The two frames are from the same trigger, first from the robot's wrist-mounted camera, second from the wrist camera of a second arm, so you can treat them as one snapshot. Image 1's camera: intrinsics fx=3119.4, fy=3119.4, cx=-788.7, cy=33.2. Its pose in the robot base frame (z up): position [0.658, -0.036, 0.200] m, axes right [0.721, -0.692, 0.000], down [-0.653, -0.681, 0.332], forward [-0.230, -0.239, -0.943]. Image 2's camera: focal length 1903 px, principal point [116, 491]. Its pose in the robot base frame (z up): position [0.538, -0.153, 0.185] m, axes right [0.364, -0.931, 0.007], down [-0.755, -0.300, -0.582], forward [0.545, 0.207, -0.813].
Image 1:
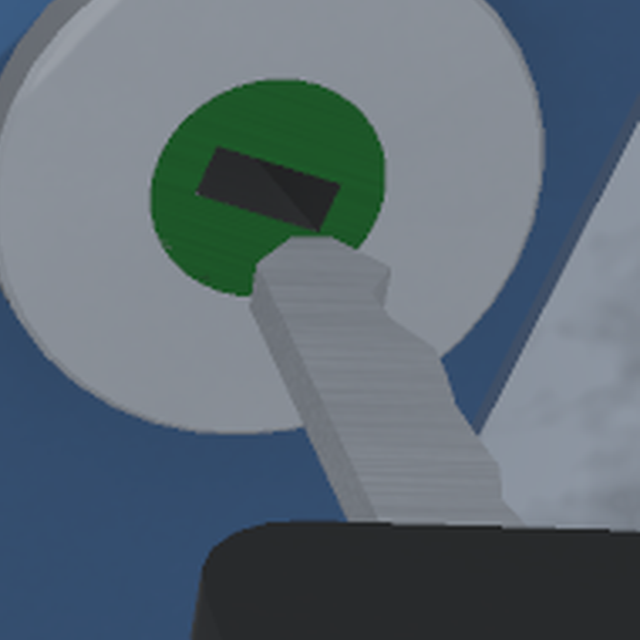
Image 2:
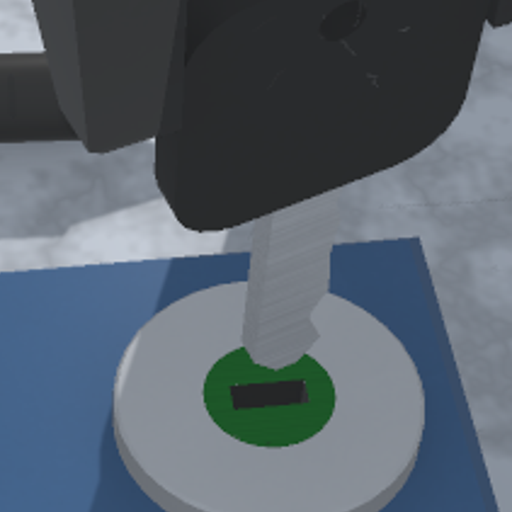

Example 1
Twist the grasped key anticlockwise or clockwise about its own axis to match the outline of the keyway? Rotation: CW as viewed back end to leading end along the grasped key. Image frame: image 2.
Clockwise

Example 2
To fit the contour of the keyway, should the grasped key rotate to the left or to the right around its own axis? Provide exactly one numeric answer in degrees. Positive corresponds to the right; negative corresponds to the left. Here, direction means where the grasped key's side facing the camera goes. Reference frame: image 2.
-18
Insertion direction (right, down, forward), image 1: [0.00, -0.33, 0.94]

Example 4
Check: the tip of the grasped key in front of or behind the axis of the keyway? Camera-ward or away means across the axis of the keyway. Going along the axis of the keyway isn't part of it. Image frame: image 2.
In front

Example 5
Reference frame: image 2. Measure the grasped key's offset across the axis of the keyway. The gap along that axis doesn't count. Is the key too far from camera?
No
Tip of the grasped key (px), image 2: [279, 355]

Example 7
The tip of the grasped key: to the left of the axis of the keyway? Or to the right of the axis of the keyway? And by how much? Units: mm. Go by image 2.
Right, 1 mm

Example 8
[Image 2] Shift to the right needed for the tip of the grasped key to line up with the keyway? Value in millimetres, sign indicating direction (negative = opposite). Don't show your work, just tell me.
-1
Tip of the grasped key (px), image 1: [308, 259]
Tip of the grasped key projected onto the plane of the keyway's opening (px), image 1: [264, 207]
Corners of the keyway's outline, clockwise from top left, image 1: [216, 145], [341, 184], [318, 232], [194, 193]
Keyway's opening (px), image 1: [267, 189]
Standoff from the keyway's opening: 7 mm

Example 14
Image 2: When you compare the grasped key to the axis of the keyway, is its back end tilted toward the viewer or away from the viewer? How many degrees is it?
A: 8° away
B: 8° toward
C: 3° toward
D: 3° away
B

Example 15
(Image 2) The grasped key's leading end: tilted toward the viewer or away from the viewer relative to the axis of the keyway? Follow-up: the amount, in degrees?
Away, 8°
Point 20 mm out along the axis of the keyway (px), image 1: [394, 338]
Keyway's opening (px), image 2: [269, 394]
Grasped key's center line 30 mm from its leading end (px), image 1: [475, 589]
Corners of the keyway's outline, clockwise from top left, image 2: [229, 385], [304, 379], [309, 403], [233, 410]
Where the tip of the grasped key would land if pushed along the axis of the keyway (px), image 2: [273, 402]
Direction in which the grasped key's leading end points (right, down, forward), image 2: [0.00, 0.47, 0.88]
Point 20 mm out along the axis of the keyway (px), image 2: [285, 258]

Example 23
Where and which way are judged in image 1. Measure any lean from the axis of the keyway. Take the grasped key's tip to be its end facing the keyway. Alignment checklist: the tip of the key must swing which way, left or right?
left

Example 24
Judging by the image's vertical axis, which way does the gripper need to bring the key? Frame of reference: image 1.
Up
